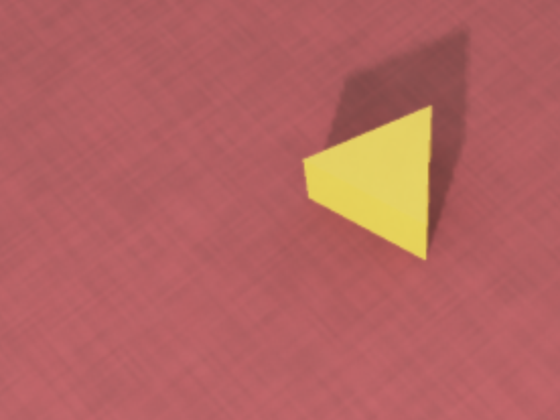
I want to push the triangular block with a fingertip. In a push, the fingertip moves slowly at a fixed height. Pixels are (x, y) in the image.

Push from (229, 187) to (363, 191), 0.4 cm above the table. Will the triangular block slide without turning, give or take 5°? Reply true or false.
true
